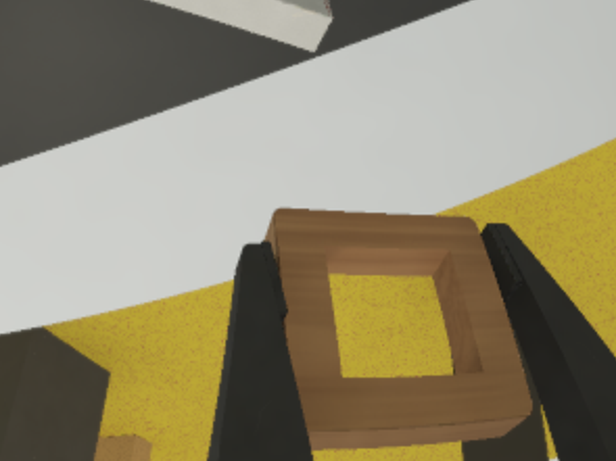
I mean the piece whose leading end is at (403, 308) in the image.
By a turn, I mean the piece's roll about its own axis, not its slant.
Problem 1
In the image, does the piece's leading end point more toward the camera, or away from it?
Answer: Toward
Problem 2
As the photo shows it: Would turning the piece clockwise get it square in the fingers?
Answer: No
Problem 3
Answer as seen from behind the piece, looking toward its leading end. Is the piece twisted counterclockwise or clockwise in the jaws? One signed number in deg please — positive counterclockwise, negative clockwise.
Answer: 7.7
